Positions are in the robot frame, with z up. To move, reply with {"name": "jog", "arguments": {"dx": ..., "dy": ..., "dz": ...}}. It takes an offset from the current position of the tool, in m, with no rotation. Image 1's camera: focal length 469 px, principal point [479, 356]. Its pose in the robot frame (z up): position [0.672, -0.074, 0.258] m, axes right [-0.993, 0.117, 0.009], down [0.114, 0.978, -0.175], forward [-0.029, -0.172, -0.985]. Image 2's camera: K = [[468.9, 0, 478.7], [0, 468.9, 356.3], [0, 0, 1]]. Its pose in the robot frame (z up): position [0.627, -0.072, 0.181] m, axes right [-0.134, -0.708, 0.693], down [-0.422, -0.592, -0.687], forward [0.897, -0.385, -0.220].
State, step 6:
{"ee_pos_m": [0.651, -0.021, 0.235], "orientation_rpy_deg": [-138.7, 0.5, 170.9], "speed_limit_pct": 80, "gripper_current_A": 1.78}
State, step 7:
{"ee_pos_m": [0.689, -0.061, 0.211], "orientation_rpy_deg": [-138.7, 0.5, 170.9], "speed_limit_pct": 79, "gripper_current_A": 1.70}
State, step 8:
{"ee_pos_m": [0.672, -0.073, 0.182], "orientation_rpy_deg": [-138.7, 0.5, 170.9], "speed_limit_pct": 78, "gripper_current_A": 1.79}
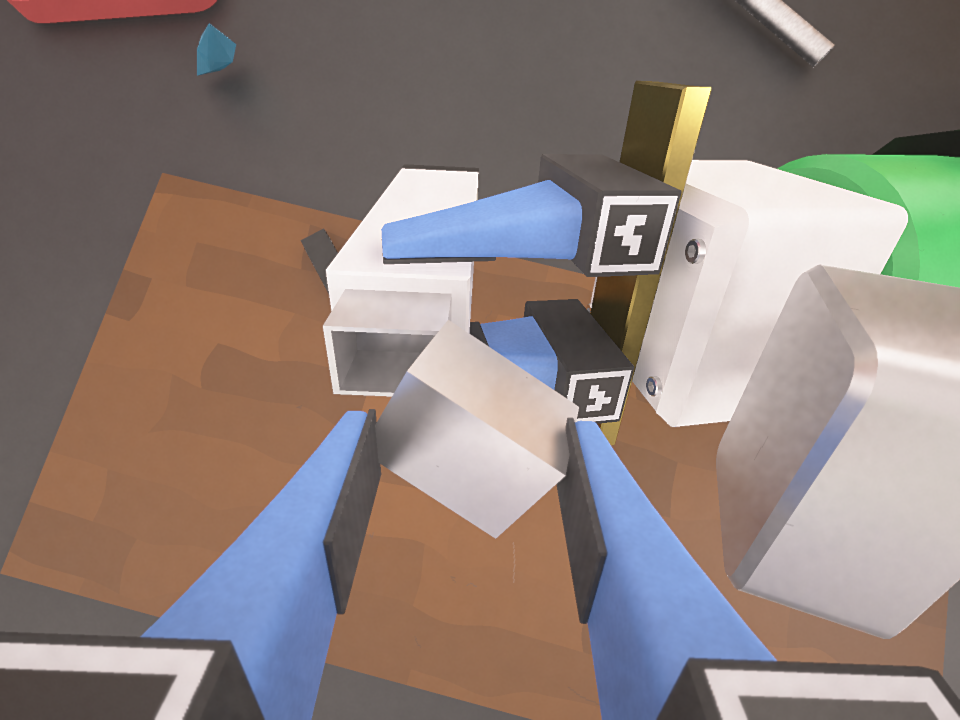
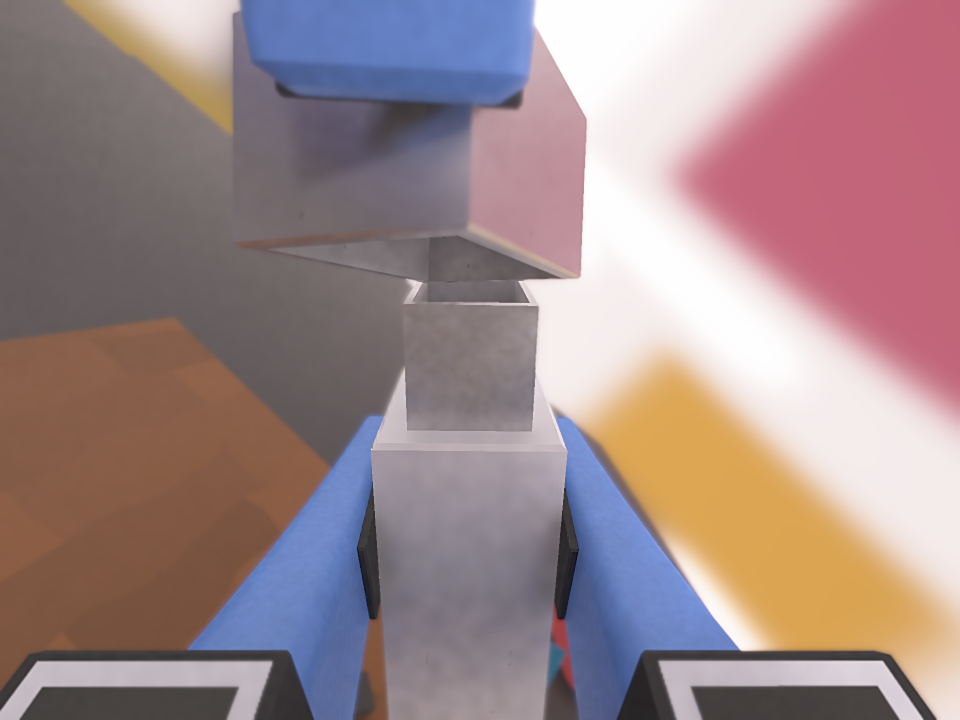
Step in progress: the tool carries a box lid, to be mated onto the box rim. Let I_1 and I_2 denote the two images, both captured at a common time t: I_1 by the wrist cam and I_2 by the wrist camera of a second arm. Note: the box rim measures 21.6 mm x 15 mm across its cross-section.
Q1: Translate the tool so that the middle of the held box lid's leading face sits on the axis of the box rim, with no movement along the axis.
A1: {"name": "jog", "arguments": {"dx": 0.018, "dy": -0.005, "dz": 0.002}}
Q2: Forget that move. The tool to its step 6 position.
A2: {"name": "jog", "arguments": {"dx": -0.021, "dy": 0.052, "dz": 0.053}}
